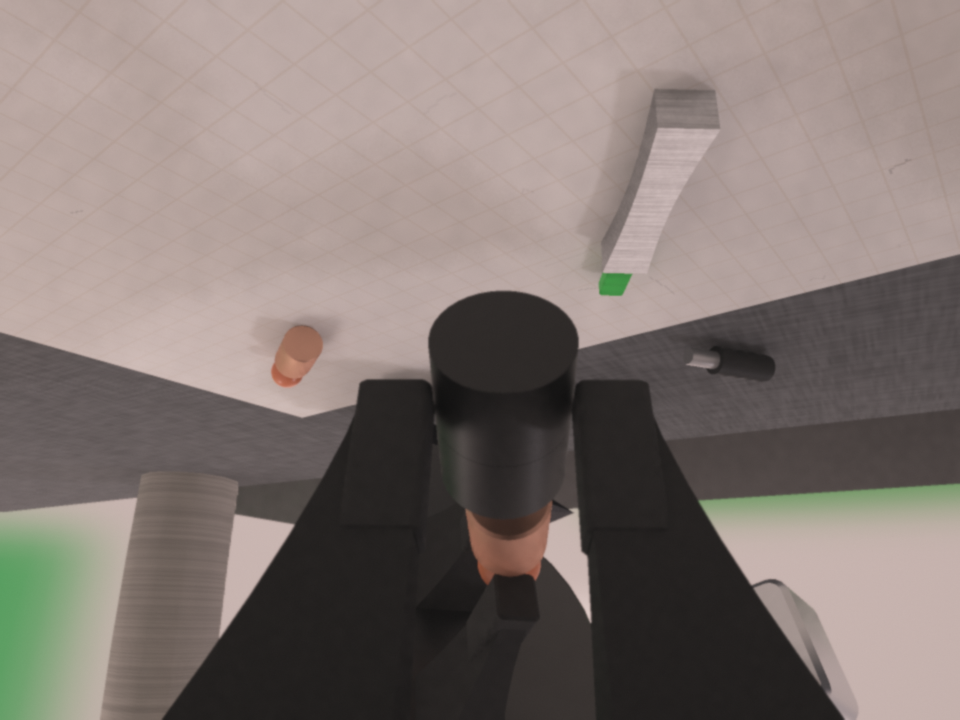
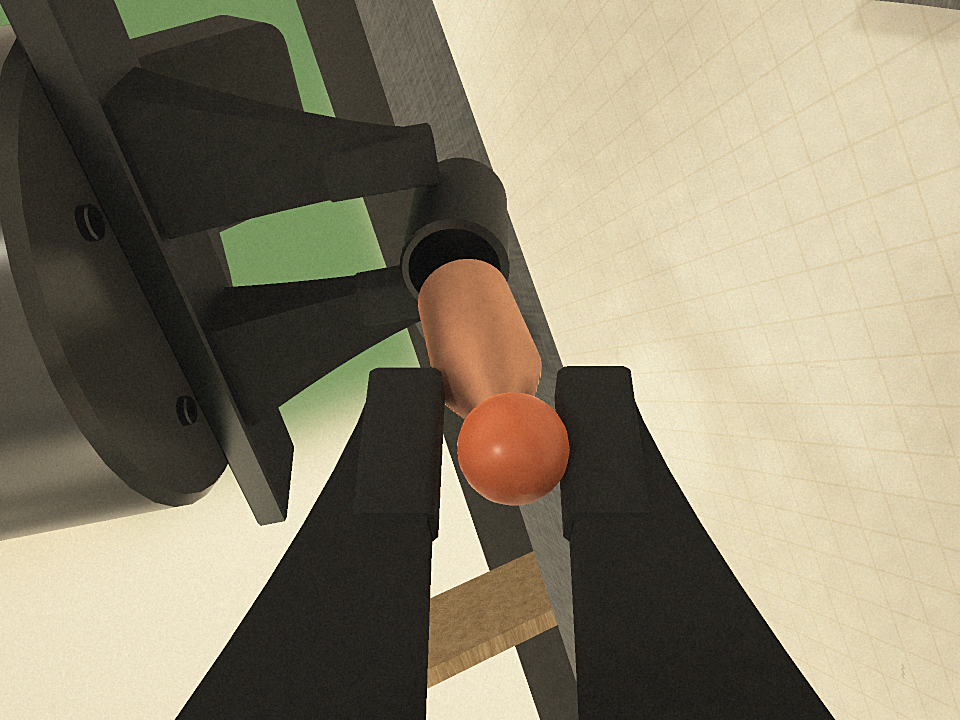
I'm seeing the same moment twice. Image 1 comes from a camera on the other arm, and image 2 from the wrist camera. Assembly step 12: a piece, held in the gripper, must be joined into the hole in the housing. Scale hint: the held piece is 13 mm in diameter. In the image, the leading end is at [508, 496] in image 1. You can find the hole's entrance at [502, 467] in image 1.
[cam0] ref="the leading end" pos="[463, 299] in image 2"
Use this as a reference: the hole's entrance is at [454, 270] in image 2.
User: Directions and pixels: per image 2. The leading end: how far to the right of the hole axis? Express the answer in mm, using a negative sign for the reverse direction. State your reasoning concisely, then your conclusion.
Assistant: Leading end at [463, 299], hole at [454, 270]
Gap along the axis ≈ 9.5 mm
Pushed straight in, it lands at [465, 264]
Its miss has a component of 10.7 px to the right
Scale that way ≈ 6.61 px/mm
Offset = 10.7 / 6.61 = 1.6 mm
So: +1.6
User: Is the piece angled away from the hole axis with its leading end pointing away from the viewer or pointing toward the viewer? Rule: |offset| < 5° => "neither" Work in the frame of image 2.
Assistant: neither
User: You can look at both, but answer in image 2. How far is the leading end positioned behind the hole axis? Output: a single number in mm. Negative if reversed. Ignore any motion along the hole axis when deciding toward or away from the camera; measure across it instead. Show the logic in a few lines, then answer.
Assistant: Image 2: leading end at [463, 299], hole at [454, 270]
Image 1: leading end at [508, 496], hole at [502, 467]
Let g be the gap along the axis, d the offset away from image 2's camera, and s the offset to the right in image 2
s ≈ 1.6 mm
In image 2 it looks 3.8 mm out along the axis: 0.51 g + 0.86 d - 0.01 s = 3.8
In image 1 it looks 0.8 mm across the axis (right is positive): -0.98 d - 0.2 s = 0.8
Solving: g = 9.4 mm, d = -1.1 mm
So: -1.1
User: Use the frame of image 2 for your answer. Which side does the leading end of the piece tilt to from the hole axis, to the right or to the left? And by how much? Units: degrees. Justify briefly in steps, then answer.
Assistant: Leading end at [463, 299]
30 mm back along its center line: [511, 442]
If it were straight, that would be at [454, 453]
The difference has a component of 55.5 px to the right
At about 9.51 px/mm, that's 55.5 / 9.51 = 5.8 mm
Its rear end leans asin(5.8 / 30) = 11° that way, so its leading end points to the left
So: Left, 11°
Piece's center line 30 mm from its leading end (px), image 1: [509, 559]
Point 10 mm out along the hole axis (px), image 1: [502, 508]
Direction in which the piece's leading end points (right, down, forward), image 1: [-0.04, -0.55, -0.83]
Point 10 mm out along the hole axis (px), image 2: [451, 306]
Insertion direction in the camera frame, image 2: [0.01, -0.61, 0.79]
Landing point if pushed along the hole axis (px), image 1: [508, 456]
